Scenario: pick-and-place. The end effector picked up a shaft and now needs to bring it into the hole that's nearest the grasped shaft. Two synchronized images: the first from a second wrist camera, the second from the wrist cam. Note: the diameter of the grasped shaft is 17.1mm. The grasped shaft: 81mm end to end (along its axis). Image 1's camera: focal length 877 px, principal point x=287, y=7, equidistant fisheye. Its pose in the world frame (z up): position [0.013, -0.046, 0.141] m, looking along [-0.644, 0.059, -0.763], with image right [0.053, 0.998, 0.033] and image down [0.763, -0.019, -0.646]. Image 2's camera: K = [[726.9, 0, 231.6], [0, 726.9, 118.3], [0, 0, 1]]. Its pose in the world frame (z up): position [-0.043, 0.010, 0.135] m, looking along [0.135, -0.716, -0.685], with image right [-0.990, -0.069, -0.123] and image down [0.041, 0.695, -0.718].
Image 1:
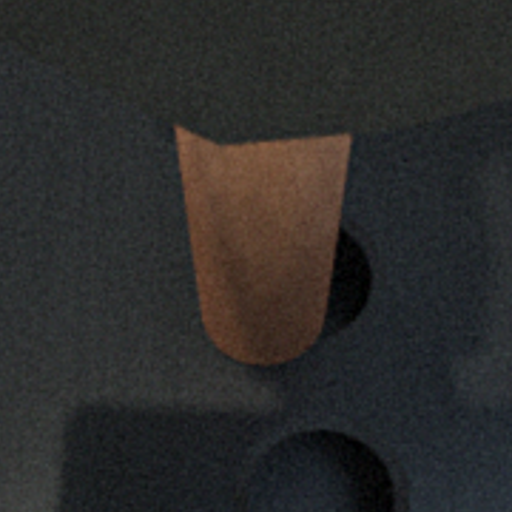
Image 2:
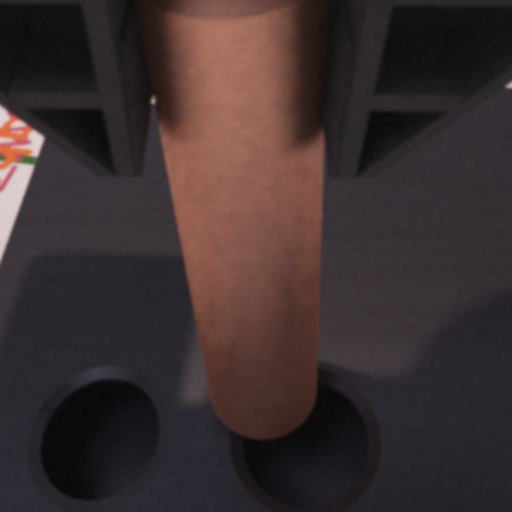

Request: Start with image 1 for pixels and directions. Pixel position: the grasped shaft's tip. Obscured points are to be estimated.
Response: x=263, y=313

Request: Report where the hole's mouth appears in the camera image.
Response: x=306, y=274

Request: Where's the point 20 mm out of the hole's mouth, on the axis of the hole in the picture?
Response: x=314, y=213

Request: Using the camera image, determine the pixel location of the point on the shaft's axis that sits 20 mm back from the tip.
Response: x=263, y=248

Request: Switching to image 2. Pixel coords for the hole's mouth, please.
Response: x=304, y=437

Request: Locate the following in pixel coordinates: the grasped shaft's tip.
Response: x=263, y=391

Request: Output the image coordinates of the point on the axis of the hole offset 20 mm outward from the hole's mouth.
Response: x=296, y=376

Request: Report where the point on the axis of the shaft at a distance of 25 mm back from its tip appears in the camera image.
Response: x=256, y=306

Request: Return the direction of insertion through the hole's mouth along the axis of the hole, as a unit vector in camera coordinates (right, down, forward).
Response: [0.12, 0.72, 0.69]

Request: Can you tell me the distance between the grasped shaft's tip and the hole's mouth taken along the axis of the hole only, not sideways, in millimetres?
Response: 1.7

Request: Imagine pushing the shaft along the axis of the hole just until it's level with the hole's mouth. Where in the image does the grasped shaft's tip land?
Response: x=264, y=395

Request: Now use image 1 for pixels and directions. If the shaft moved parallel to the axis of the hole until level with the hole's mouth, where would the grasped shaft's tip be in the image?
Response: x=263, y=317

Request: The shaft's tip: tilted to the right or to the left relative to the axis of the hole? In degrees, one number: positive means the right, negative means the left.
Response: 1

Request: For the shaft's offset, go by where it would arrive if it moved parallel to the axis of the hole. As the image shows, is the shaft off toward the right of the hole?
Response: No

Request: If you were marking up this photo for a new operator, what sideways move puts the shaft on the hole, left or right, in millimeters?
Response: Right, 5.7 mm

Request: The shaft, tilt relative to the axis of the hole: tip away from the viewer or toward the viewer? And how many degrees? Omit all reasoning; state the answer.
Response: 3 degrees toward

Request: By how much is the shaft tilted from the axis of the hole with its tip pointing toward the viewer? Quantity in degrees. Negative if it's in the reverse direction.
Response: 3

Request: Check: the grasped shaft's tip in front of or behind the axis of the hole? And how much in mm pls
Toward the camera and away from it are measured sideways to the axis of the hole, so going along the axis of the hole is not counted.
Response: 7.3 mm in front
